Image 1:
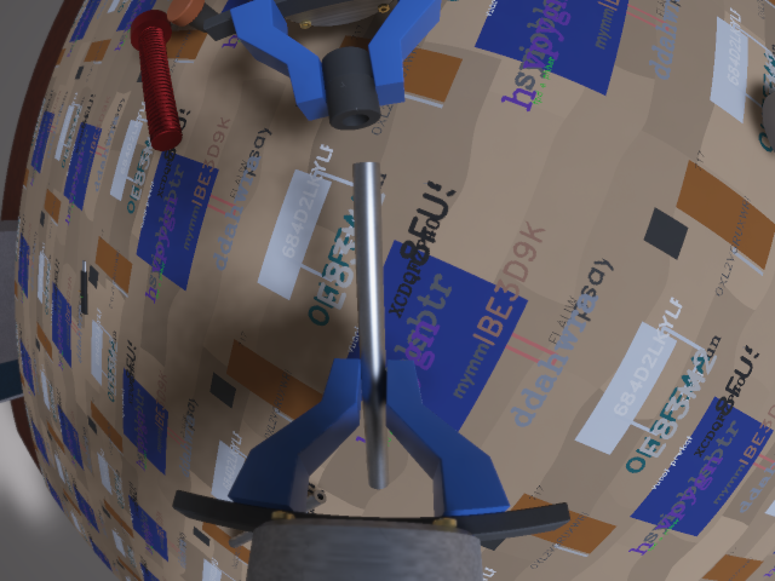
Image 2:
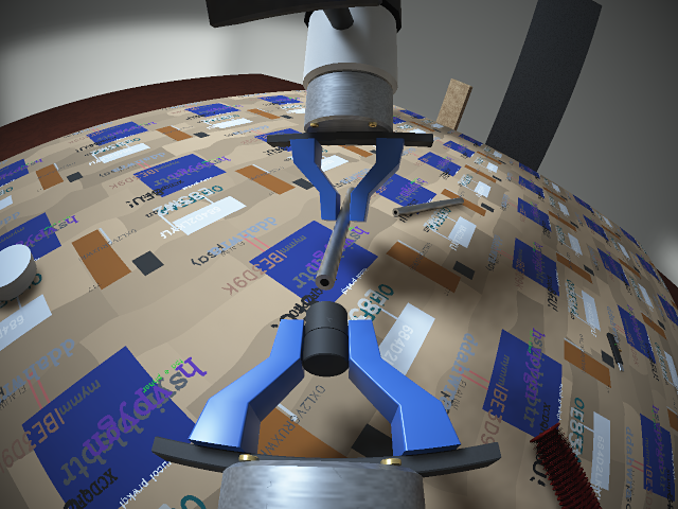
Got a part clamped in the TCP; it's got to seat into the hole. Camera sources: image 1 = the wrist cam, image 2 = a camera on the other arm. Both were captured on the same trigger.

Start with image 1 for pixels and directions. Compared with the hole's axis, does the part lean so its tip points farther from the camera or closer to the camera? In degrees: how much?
Closer, 9 degrees

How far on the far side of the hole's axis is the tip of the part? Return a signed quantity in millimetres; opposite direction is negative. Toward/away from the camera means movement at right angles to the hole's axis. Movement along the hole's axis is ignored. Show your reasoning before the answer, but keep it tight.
Image 1: tip at [366, 164], hole at [355, 120]
Image 2: tip at [324, 282], hole at [326, 314]
Let g be the gap along the axis, d the offset away from image 1's camera, and s the offset to the right in image 1
s ≈ 1.0 mm
In image 1 it looks 13.6 mm out along the axis: 0.91 g + 0.41 d = 13.6
In image 2 it looks 13.5 mm out along the axis: 0.77 g - 0.64 d - 0.08 s = 13.5
Solving: g = 15.9 mm, d = -2.1 mm
So: -2.1
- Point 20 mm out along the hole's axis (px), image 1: [365, 179]
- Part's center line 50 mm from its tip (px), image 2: [340, 230]
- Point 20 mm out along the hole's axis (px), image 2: [327, 279]
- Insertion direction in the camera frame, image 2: [0.01, 0.63, -0.78]
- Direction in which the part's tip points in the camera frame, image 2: [-0.14, 0.51, -0.85]
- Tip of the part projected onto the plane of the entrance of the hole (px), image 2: [323, 310]
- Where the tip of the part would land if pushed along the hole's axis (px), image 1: [358, 117]
